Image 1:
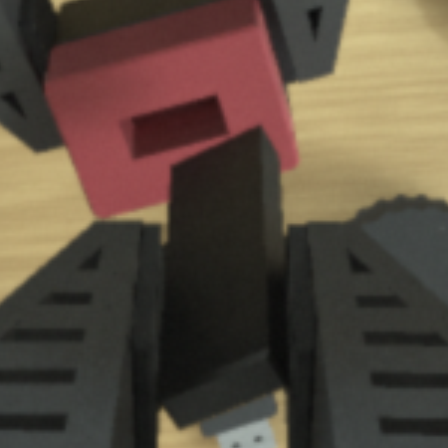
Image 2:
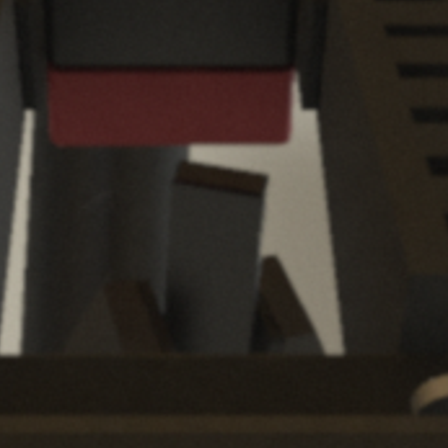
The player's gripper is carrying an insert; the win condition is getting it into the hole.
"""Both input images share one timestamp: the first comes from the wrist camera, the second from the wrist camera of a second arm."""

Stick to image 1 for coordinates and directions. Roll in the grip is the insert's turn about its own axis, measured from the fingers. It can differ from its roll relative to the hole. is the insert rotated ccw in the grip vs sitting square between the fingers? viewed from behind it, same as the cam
yes
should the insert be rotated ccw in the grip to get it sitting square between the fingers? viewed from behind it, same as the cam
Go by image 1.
no
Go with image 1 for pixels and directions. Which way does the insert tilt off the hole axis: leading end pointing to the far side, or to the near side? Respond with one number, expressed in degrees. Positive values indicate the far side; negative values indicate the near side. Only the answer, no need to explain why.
-0.7
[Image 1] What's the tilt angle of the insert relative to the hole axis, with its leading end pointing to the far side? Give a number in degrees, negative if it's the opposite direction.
-0.7
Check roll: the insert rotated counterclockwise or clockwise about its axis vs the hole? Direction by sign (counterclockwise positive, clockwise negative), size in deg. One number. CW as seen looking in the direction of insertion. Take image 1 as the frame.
12.3
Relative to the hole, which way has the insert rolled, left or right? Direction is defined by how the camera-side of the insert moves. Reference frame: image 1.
left
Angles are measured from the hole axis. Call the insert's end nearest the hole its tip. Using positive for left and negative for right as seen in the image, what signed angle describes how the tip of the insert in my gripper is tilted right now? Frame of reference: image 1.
-2.4°
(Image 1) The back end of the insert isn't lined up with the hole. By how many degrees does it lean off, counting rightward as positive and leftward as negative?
-2.4°
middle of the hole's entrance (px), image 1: [174, 127]
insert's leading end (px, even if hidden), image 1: [225, 158]
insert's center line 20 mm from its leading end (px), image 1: [224, 264]
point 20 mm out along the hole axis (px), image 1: [175, 220]
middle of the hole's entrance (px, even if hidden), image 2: [170, 94]
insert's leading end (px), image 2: [220, 175]
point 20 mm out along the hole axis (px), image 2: [170, 232]
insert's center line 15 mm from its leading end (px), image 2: [213, 273]
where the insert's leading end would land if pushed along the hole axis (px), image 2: [222, 97]
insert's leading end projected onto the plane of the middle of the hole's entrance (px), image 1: [221, 110]
